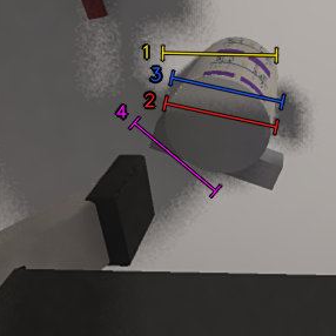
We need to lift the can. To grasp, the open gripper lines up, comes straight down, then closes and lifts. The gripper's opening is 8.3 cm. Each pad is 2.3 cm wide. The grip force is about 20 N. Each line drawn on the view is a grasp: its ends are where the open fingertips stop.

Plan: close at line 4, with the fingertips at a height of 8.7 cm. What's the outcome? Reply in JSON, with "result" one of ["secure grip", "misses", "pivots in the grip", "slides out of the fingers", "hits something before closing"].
{"result": "misses"}
